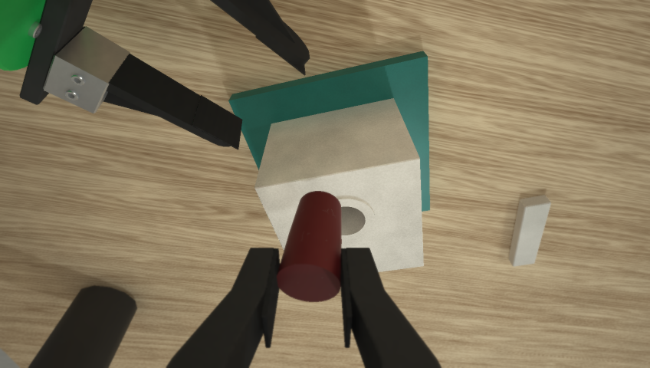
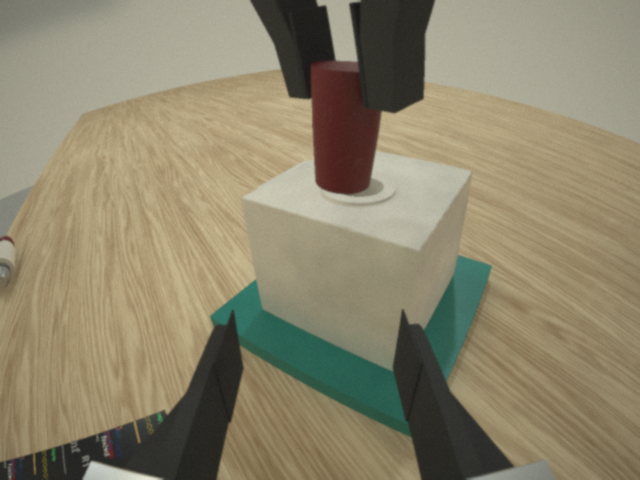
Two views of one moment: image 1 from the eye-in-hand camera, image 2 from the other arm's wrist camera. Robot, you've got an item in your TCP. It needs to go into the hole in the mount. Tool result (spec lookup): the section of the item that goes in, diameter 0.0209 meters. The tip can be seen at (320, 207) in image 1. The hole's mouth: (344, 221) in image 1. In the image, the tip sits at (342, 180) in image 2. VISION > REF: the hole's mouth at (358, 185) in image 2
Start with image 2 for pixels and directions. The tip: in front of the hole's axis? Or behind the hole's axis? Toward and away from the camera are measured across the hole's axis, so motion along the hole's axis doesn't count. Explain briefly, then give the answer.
Image 2: tip at (342, 180), hole at (358, 185)
Image 1: tip at (320, 207), hole at (344, 221)
Let g be the gap along the axis, d the offset away from image 2's camera, and s the offset to the right in image 2
s ≈ -5.9 mm
In image 2 it looks 1.7 mm out along the axis: 0.91 g + 0.41 d + 0.01 s = 1.7
In image 1 it looks -10.3 mm across the axis (right is positive): 0.6 d - 0.8 s = -10.3
Solving: g = 13.2 mm, d = -25.0 mm
=> In front

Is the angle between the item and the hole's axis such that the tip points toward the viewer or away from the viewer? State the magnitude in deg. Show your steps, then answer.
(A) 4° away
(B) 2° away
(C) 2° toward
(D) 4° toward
Tip at (342, 180)
30 mm back along its center line: (347, 93)
If it were straight, that would be at (340, 91)
The difference has a component of 1.0 px toward the viewer
At about 0.49 px/mm, that's 1.0 / 0.49 = 2.0 mm
Its tail end leans asin(2.0 / 30) = 4° that way, so its tip points away from the viewer
=> A

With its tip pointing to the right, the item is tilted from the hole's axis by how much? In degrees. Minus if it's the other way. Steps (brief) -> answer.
Tip at (342, 180)
30 mm back along its center line: (347, 93)
If it were straight, that would be at (340, 91)
The difference has a component of 7.6 px to the right
At about 3.33 px/mm, that's 7.6 / 3.33 = 2.3 mm
Its tail end leans asin(2.3 / 30) = 4° that way, so its tip points to the left
=> -4
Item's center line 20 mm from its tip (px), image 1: (314, 242)
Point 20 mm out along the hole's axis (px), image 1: (347, 252)
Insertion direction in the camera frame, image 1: [0.00, -0.62, 0.78]
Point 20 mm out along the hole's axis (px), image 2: (358, 139)
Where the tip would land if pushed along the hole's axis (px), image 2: (343, 214)
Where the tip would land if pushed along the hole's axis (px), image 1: (320, 188)
